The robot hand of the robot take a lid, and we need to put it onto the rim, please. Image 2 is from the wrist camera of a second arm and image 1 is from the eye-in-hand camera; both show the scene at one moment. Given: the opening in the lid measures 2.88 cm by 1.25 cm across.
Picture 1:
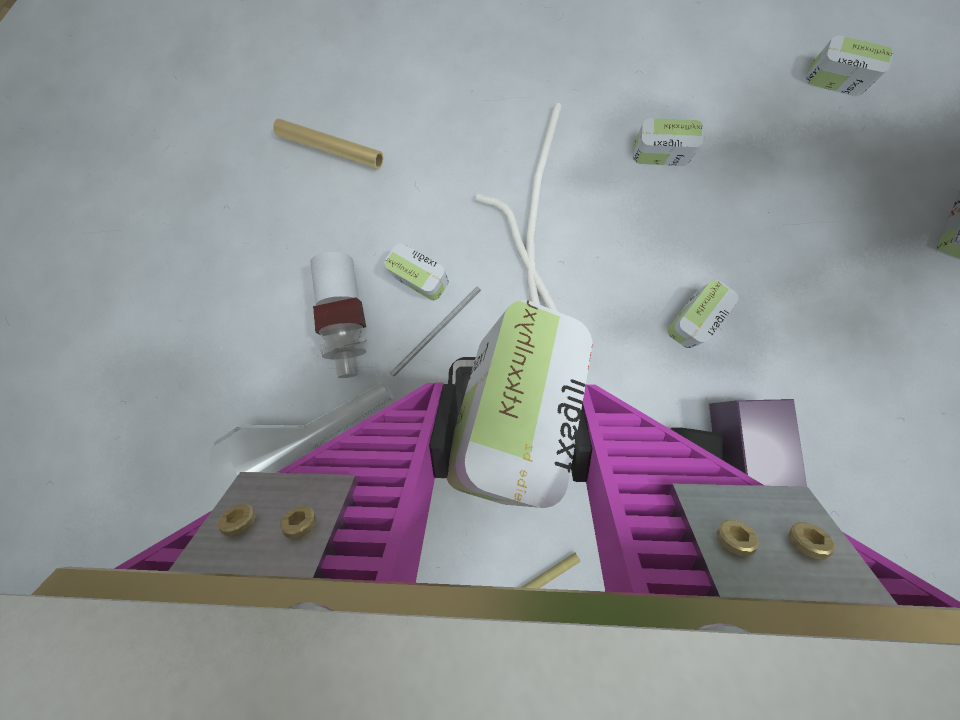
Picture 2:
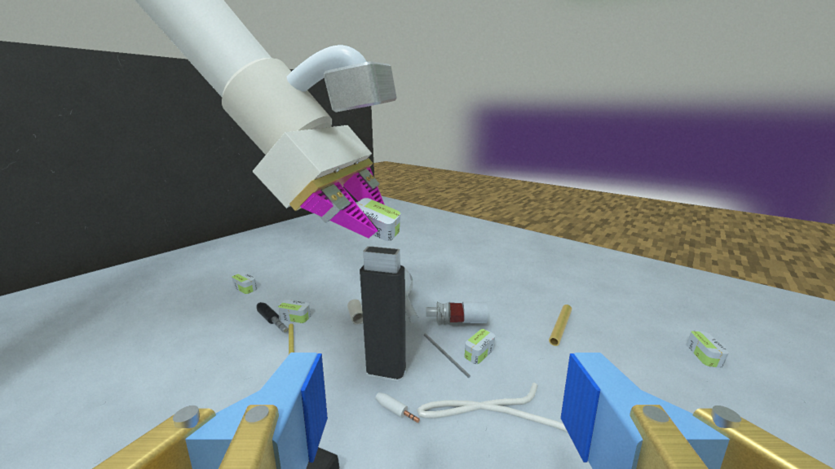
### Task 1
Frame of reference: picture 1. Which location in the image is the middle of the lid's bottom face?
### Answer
(502, 414)
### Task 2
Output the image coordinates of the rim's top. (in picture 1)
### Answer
(474, 414)
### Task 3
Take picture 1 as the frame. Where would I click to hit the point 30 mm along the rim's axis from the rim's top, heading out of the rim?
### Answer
(460, 409)
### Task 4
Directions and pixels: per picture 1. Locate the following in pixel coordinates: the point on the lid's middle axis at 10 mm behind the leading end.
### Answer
(519, 404)
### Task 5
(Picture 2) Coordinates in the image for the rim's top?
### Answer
(381, 250)
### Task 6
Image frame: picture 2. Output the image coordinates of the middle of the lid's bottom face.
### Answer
(376, 228)
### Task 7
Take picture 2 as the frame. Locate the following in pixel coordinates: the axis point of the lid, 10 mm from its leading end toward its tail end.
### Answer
(376, 217)
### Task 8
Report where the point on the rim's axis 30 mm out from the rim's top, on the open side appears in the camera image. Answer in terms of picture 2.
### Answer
(380, 214)
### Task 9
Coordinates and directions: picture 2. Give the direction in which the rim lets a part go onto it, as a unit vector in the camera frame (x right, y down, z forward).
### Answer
[-0.01, 0.93, 0.36]
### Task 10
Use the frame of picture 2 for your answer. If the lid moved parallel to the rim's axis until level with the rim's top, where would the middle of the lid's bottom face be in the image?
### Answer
(378, 254)
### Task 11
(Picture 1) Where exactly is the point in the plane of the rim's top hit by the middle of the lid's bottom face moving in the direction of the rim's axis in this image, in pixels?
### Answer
(503, 416)
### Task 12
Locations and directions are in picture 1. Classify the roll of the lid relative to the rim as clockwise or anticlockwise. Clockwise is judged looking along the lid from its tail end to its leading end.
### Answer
Clockwise
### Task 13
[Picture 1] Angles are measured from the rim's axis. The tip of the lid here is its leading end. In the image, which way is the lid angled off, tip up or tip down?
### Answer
Tip down
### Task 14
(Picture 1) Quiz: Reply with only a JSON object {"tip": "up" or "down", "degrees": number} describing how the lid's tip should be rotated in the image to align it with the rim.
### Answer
{"tip": "up", "degrees": 8.7}
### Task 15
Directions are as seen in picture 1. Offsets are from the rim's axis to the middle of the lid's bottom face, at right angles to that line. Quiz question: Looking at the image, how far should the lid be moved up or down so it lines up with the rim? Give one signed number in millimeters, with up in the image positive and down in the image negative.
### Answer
+0.6 mm
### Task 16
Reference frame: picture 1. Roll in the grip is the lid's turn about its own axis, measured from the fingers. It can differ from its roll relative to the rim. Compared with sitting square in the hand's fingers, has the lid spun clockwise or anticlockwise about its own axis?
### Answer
Clockwise
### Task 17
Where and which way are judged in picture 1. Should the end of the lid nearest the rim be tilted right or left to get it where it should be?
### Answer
right
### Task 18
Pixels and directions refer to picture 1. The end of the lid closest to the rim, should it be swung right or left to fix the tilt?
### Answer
It should be swung right.
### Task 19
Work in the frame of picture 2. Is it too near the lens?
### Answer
Yes
